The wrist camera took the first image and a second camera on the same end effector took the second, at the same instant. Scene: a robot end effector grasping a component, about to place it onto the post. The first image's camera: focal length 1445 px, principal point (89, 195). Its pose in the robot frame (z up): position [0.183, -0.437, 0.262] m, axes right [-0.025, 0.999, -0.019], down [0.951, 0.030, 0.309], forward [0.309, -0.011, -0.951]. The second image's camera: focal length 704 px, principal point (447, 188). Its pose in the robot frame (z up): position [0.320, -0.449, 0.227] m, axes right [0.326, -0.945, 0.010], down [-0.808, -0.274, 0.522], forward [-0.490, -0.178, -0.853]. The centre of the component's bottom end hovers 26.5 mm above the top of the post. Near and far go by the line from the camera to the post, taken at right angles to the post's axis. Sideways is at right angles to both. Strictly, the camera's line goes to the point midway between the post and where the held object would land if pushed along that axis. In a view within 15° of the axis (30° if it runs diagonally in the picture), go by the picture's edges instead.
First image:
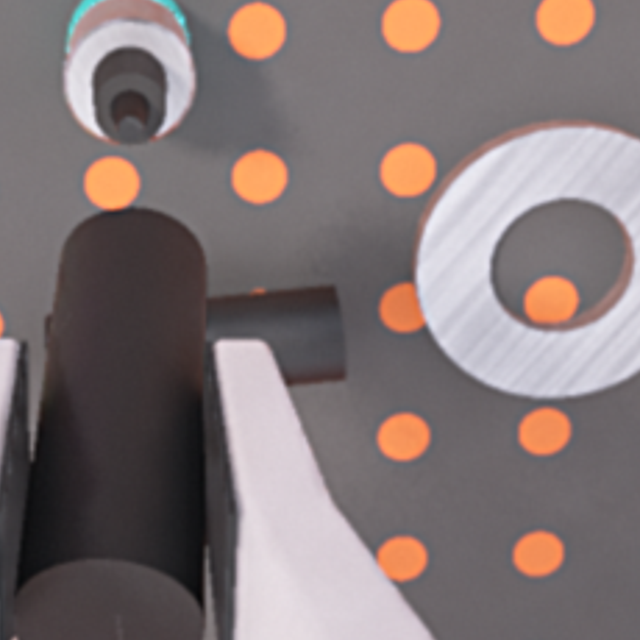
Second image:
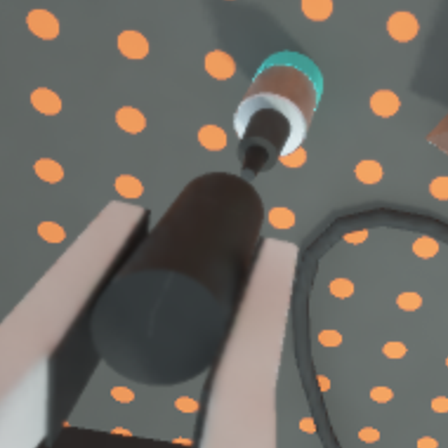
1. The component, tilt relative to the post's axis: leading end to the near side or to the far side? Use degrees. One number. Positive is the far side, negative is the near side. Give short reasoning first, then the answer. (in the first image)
If it were straight, the component would be seen about 21° from end-on
It's seen about 38° from end-on
Its tail end leans 38 - 21 = 17° to the far side, so its leading end points to the near side
Final answer: -17
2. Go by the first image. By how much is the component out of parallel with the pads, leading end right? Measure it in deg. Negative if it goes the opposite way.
3
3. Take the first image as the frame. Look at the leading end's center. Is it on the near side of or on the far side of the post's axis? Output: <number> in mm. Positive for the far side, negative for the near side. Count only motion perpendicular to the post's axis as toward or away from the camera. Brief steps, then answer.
The first image: leading end at (133, 264), post at (130, 129)
The second image: leading end at (220, 212), post at (247, 175)
Let g be the gap along the axis, d the offset away from the first image's camera, and s the offset to the right in the first image
s ≈ -0.2 mm
In the first image it looks 14.5 mm out along the axis: 0.27 g + 0.96 d = 14.5
In the second image it looks 8.3 mm out along the axis: 0.55 g - 0.81 d + 0.19 s = 8.3
Solving: g = 26.4 mm, d = 7.7 mm
Final answer: 7.7
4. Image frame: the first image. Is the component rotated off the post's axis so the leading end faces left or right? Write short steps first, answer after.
Leading end at (133, 264)
30 mm back along its center line: (118, 468)
If it were straight, that would be at (136, 386)
The difference has a component of 20.7 px left
At about 11.25 px/mm, that's 20.7 / 11.25 = 1.8 mm
Its tail end leans asin(1.8 / 30) = 3° that way, so its leading end points right
Final answer: right
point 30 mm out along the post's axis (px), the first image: (132, 206)
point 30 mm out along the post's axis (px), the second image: (210, 255)
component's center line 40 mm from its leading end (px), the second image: (172, 303)
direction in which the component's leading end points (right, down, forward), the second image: [-0.15, -0.27, 0.95]
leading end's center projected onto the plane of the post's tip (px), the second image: (252, 145)
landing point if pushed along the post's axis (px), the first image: (131, 189)
